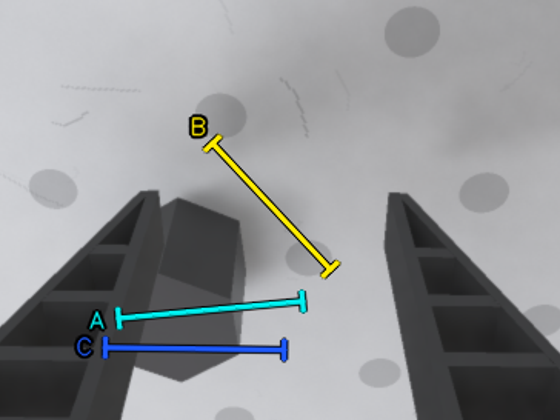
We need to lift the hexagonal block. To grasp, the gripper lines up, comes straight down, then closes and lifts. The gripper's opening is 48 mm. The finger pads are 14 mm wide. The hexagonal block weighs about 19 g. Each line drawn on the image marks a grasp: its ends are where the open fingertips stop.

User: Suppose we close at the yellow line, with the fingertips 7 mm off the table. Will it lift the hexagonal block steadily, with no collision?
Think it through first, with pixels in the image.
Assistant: Open fingertips: (212, 143) and (330, 269)
Way in: clear.
Between the pads: nothing. They close 6 mm to the side of it.
Answer: No
